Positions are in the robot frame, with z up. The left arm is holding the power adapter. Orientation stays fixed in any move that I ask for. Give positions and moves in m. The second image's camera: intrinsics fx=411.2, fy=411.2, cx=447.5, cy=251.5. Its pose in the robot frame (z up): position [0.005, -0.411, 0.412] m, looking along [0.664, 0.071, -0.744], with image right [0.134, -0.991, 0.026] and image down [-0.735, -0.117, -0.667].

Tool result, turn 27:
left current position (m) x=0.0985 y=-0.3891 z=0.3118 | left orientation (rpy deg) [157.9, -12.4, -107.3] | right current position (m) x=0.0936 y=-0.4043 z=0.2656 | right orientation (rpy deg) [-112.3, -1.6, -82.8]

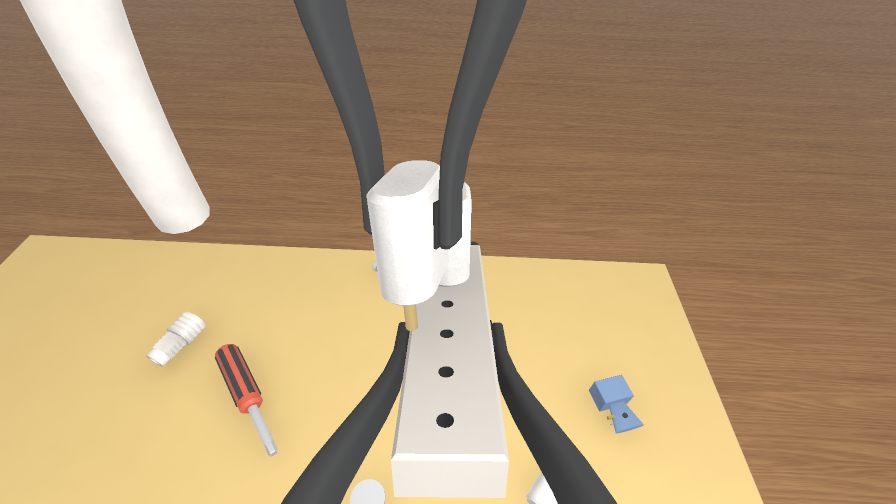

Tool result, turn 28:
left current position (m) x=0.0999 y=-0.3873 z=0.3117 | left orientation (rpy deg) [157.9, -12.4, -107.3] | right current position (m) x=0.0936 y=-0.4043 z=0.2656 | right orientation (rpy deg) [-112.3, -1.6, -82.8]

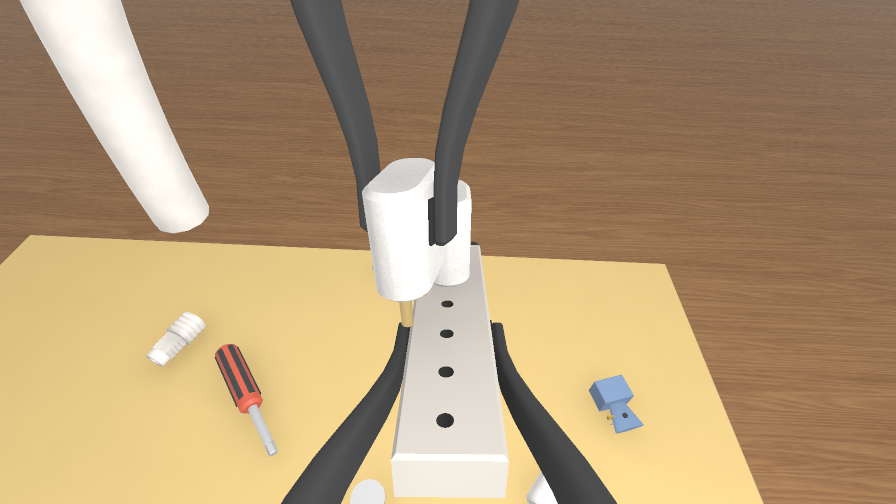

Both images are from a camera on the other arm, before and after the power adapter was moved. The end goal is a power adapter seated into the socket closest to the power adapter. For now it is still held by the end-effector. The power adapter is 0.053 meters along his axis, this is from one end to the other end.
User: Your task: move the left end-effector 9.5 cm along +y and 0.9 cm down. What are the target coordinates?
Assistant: x=0.0999 y=-0.2923 z=0.3027

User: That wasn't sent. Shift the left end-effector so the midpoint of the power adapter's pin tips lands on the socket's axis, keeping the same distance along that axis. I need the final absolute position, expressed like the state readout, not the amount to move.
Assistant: x=0.1009 y=-0.3992 z=0.3122

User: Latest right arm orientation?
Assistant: [-112.3, -1.6, -82.8]

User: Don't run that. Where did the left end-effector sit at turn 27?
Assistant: x=0.0985 y=-0.3891 z=0.3118
